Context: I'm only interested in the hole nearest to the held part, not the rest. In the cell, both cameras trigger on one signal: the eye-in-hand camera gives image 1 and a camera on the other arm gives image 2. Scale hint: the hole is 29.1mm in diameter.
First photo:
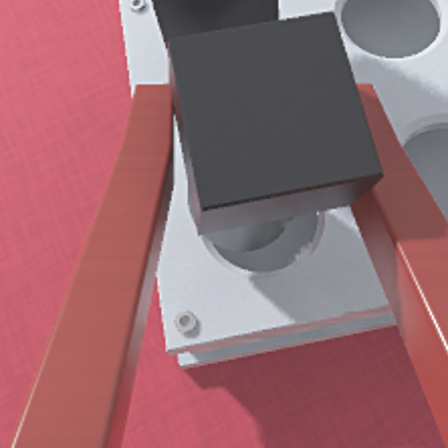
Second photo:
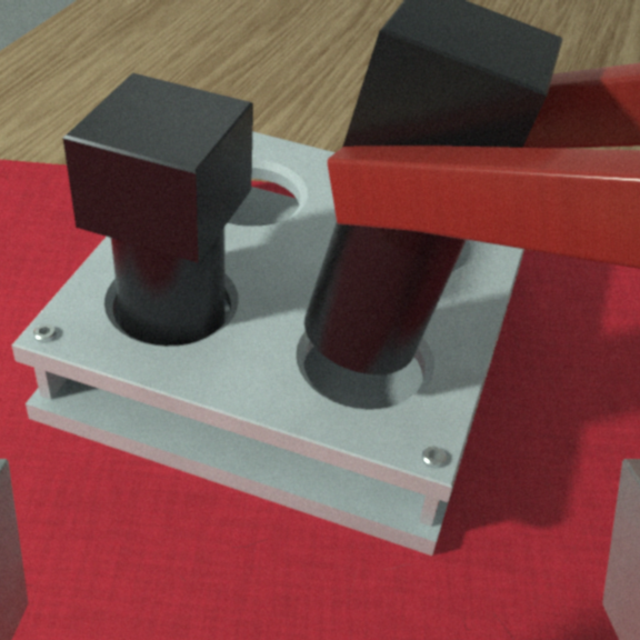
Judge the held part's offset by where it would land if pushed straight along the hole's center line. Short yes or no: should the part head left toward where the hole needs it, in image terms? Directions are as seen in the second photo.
No
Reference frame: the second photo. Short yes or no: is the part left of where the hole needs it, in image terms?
Yes
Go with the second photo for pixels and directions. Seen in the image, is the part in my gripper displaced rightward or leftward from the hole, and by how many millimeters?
Leftward, 2 mm
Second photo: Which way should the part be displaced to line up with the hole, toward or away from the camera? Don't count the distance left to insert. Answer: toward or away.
away
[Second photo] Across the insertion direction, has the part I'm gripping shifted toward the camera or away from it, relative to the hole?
It has shifted toward the camera.
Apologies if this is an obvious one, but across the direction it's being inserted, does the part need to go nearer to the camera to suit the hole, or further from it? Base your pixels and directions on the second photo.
further
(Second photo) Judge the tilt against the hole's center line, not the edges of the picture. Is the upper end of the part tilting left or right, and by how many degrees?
Right, 10 degrees
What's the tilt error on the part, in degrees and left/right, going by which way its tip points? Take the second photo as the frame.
10° left
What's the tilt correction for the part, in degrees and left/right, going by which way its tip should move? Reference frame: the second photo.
10° right
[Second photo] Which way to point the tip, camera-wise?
Away from the camera.
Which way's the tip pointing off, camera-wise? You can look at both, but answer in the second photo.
Toward the camera.
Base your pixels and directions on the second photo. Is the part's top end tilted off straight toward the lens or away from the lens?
Away from the lens, 5 degrees.
